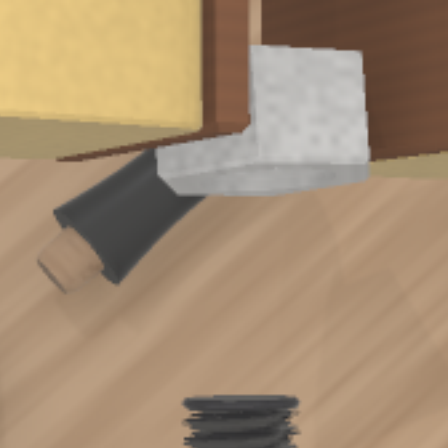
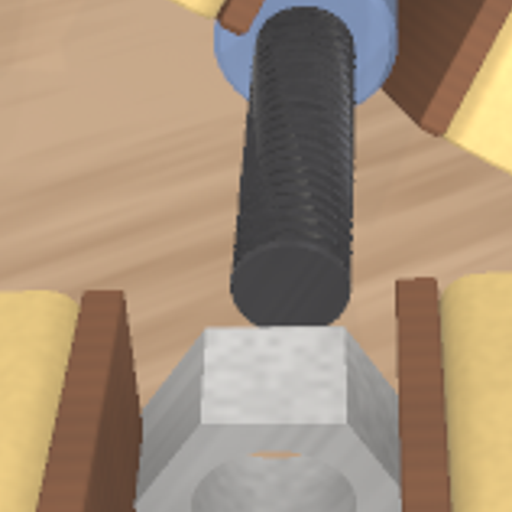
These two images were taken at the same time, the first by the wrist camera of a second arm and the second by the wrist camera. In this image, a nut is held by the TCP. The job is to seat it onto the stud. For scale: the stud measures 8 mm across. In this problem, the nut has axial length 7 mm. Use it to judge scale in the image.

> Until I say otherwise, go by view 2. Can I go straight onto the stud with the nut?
Not yet. Tilt the nut's rear end 4° toward the viewer, pivoting on its leading end. Move the nut 3.8 mm away from the viewer. Then slide it straight on.
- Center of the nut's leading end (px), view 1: [268, 180]
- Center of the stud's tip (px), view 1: [240, 397]
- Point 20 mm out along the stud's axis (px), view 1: [237, 91]
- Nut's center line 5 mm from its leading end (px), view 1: [262, 101]
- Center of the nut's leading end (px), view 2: [276, 405]
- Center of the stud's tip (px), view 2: [290, 291]
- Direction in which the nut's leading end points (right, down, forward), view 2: [-0.02, -0.55, 0.84]
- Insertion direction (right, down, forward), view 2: [0.01, -0.48, 0.88]
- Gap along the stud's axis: 13.9 mm
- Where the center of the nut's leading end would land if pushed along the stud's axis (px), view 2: [286, 243]
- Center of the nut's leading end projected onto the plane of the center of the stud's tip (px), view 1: [270, 400]
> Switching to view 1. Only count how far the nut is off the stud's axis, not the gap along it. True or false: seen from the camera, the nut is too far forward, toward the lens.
True
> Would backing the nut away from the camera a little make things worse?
No
